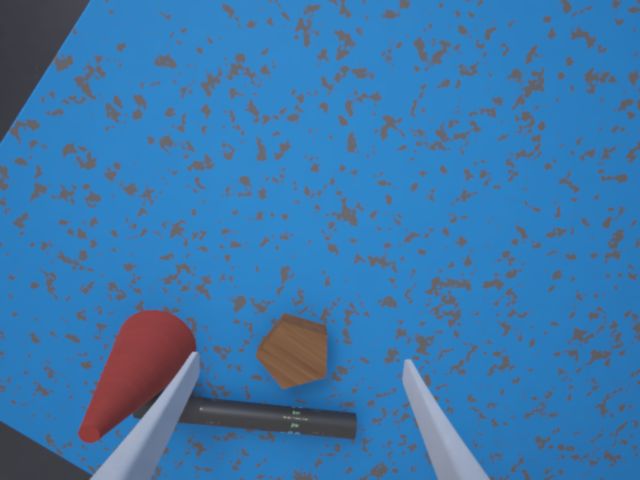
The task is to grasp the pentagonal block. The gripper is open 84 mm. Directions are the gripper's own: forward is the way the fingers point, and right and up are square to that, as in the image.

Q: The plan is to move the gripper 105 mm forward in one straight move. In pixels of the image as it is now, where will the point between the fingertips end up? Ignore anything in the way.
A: (306, 278)

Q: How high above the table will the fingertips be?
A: -24 mm

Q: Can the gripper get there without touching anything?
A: No

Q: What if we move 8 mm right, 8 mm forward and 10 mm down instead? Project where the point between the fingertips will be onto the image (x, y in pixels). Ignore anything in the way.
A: (319, 376)

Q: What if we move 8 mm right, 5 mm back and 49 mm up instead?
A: (329, 257)

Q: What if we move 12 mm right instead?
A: (330, 367)

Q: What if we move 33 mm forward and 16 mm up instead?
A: (305, 297)

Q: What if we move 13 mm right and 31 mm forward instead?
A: (331, 331)

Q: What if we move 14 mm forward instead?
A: (302, 348)

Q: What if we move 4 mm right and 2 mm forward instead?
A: (312, 364)

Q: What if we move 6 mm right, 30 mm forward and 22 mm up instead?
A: (318, 289)
